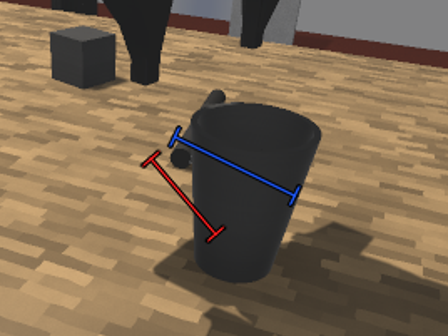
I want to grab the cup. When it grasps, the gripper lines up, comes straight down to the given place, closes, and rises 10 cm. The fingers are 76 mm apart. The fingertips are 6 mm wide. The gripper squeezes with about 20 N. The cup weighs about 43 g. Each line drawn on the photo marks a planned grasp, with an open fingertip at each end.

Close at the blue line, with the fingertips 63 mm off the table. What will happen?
It's held firmly, and lifts cleanly.
